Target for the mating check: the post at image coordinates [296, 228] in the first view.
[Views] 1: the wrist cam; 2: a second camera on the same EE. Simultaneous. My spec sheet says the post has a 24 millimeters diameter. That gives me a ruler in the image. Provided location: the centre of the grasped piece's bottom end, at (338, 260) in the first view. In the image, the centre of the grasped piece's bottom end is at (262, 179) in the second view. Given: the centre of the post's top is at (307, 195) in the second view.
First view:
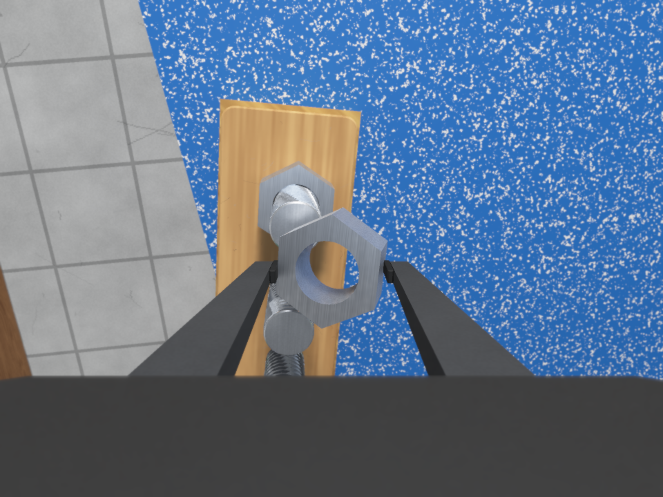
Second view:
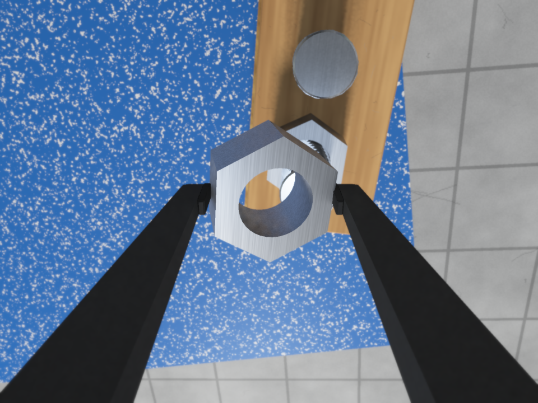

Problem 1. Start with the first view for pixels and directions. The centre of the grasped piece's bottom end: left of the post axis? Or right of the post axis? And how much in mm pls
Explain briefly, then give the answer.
Leading end at (338, 260), post at (296, 228)
Gap along the axis ≈ 13.1 mm
Pushed straight on, it lands at (335, 251)
Its miss has a component of 35.1 px right
Scale that way ≈ 2.31 px/mm
Offset = 35.1 / 2.31 = 15.2 mm
Answer: 15.2 mm right

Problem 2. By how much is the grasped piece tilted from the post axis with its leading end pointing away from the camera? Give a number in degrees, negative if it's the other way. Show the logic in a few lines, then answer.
Leading end at (338, 260)
20 mm back along its center line: (326, 272)
If it were straight, that would be at (342, 276)
The difference has a component of 5.5 px towards the camera
At about 2.53 px/mm, that's 5.5 / 2.53 = 2.2 mm
Its rear end leans asin(2.2 / 20) = 6° that way, so its leading end points away from the camera
Answer: 6

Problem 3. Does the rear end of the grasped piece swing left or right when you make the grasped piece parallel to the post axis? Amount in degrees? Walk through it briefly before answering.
Leading end at (338, 260)
20 mm back along its center line: (326, 272)
If it were straight, that would be at (342, 276)
The difference has a component of 15.3 px left
At about 2.69 px/mm, that's 15.3 / 2.69 = 5.7 mm
Its rear end leans asin(5.7 / 20) = 17° that way, so its leading end points right
Answer: 17° right

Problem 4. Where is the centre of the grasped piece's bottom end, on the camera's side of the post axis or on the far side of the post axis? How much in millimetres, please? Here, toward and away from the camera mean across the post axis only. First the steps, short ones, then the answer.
The first view: leading end at (338, 260), post at (296, 228)
The second view: leading end at (262, 179), post at (307, 195)
Let g be the gap along the axis, d the offset away from the first view's camera, and s the offset to the right in the first view
s ≈ 15.2 mm
In the first view it looks 13.4 mm out along the axis: 0.24 g + 0.96 d - 0.15 s = 13.4
In the second view it looks -6.5 mm out along the axis: 0.36 g - 0.93 d + 0.06 s = -6.5
Solving: g = 13.1 mm, d = 13.1 mm
Answer: 13.1 mm to the far side
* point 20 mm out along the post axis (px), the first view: (296, 240)
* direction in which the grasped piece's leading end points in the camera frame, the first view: [0.23, -0.21, 0.95]
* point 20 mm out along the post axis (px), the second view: (308, 215)
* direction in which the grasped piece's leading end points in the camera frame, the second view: [-0.23, -0.43, 0.87]
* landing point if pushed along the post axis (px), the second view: (265, 168)

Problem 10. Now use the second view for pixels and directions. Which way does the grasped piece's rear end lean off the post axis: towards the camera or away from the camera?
away

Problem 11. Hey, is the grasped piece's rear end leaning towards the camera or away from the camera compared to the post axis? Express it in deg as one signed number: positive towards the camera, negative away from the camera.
-3
